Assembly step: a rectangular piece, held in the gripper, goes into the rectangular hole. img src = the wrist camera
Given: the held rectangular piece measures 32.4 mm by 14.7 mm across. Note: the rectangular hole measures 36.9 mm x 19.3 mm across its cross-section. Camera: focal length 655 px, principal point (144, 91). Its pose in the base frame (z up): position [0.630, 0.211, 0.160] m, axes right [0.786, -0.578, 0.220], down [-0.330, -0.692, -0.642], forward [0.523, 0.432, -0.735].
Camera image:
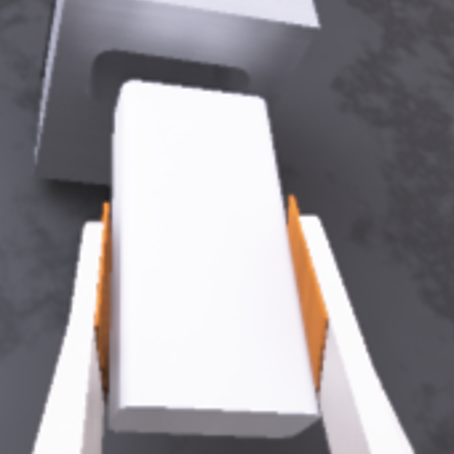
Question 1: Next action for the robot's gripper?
Shift the rectangular piece 4.5 mm to the left. Then guide it straight in.
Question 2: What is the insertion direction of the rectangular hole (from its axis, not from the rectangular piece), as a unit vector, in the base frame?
[0.58, 0.81, 0.00]
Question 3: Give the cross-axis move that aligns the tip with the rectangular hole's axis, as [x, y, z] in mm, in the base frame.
[-3.4, 2.4, -2.0]
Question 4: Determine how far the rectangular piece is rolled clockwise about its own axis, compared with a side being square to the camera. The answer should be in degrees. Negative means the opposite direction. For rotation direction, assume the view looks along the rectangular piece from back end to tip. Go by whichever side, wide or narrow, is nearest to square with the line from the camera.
18
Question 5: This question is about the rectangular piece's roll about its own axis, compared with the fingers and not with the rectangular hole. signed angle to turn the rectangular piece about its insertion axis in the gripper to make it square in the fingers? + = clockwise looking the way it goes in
-15°
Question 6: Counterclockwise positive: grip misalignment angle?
-15°
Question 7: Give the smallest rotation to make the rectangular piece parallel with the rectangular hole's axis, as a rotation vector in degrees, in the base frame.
[0, 0, 0]
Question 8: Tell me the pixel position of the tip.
(189, 110)
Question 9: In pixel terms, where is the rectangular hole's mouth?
(167, 86)
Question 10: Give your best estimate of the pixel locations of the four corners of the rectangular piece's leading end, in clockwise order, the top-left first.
(124, 79), (268, 99), (247, 138), (112, 122)
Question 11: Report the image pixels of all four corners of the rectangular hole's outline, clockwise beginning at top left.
(96, 46), (256, 70), (230, 121), (83, 102)
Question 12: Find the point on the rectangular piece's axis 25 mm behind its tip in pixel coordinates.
(196, 207)
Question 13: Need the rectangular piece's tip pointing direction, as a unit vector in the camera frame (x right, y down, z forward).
[-0.01, -0.75, 0.66]
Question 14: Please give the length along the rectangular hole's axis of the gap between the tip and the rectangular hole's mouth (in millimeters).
8.1
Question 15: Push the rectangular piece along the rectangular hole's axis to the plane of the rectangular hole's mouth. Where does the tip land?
(187, 83)
